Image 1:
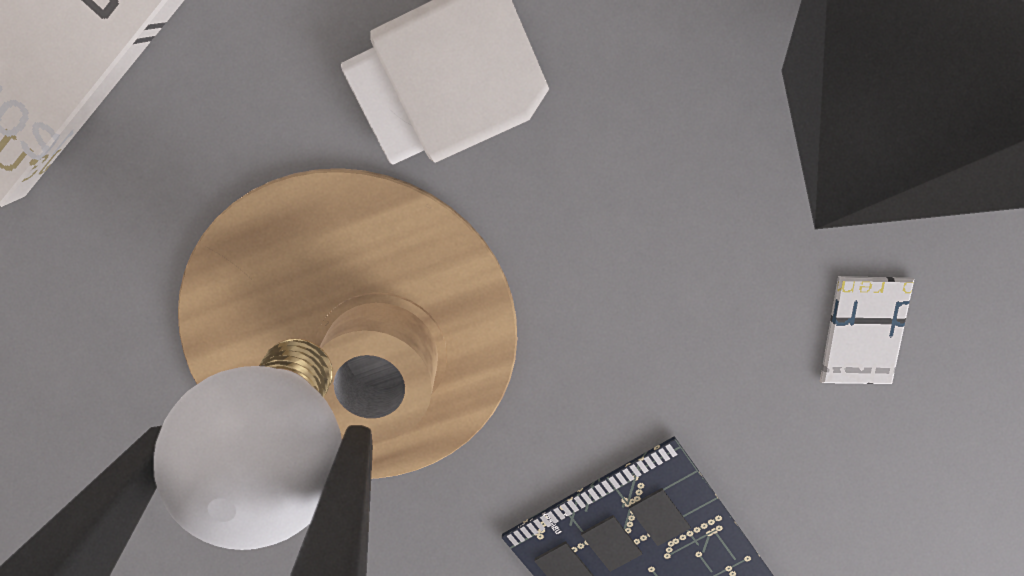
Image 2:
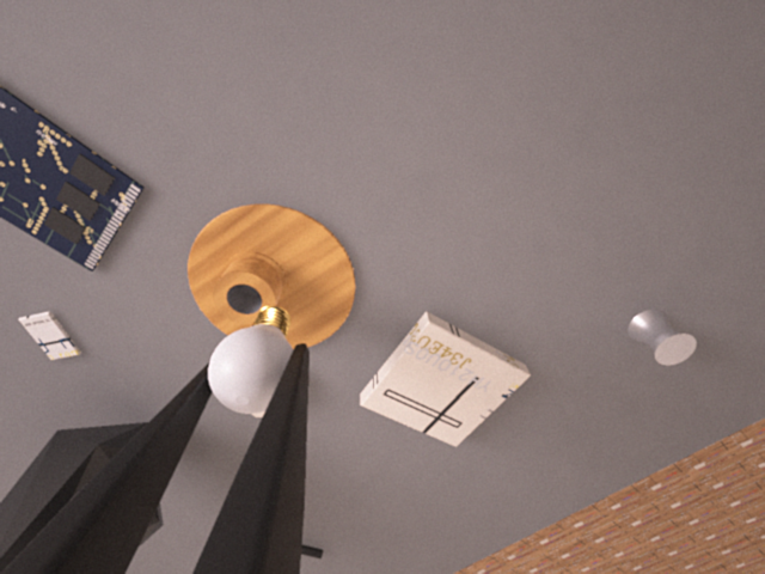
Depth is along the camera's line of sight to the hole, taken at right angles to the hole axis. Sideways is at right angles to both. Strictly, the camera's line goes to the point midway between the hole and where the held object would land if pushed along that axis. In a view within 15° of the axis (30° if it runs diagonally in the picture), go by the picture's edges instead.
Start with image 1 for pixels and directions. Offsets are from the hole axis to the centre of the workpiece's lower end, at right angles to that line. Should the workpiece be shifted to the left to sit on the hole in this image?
No
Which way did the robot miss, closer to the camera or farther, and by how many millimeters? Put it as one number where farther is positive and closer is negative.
-2 mm
